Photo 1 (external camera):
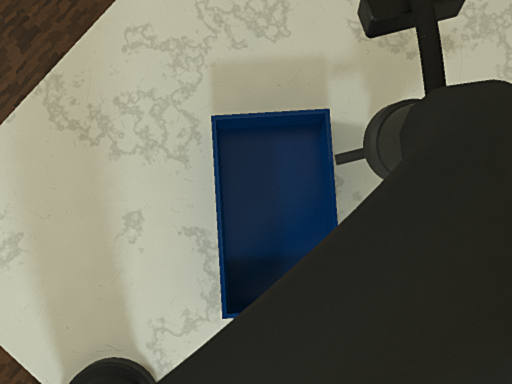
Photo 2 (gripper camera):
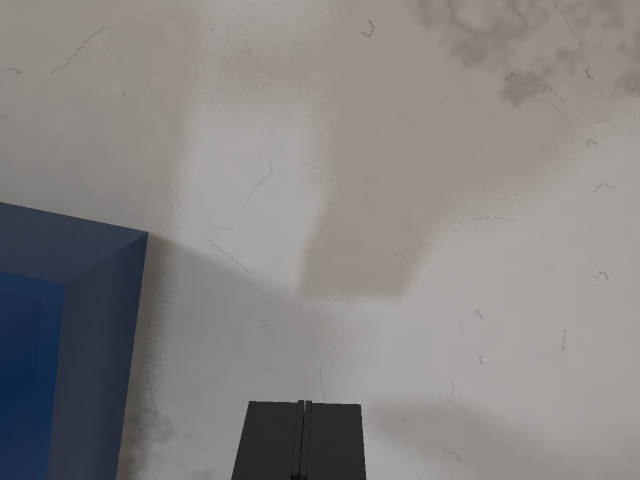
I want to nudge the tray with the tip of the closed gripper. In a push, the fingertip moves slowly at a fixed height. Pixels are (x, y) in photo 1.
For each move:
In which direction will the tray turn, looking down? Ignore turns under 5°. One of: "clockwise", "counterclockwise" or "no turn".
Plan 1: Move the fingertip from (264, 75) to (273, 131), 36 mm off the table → no turn
